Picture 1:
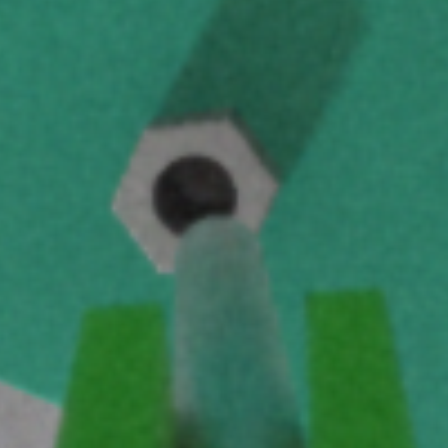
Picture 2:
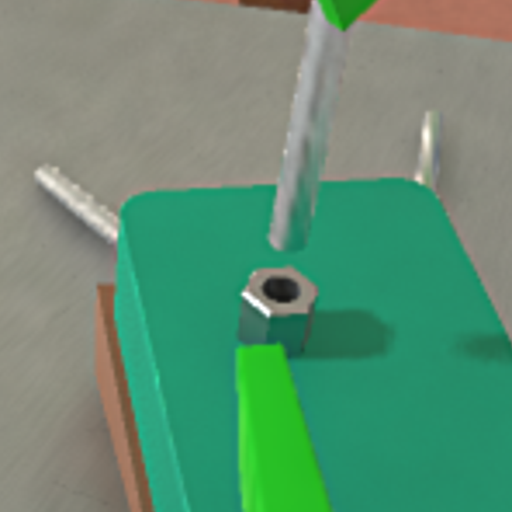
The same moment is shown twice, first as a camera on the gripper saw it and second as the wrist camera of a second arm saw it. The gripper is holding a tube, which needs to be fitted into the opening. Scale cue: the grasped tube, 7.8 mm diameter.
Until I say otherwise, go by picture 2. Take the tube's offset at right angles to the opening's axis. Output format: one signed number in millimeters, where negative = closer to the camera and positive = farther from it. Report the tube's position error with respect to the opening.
-5

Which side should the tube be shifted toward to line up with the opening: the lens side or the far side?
the far side

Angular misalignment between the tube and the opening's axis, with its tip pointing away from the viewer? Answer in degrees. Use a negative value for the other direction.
3.9

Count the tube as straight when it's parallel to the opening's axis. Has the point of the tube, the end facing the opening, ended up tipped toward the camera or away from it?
Away from it

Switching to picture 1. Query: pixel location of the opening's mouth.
[194, 197]

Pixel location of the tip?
[218, 260]

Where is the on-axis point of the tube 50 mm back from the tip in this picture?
[233, 392]

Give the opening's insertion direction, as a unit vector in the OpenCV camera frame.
[-0.03, -0.02, 1.00]

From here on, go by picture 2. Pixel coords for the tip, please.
[288, 238]

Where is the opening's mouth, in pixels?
[281, 289]

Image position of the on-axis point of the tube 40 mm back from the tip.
[320, 75]

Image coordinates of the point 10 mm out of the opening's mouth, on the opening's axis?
[287, 252]

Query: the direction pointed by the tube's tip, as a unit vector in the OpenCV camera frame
[-0.10, 0.76, 0.65]

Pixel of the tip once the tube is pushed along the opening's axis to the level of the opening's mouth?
[277, 304]

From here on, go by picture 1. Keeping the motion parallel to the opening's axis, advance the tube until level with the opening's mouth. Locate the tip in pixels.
[228, 232]
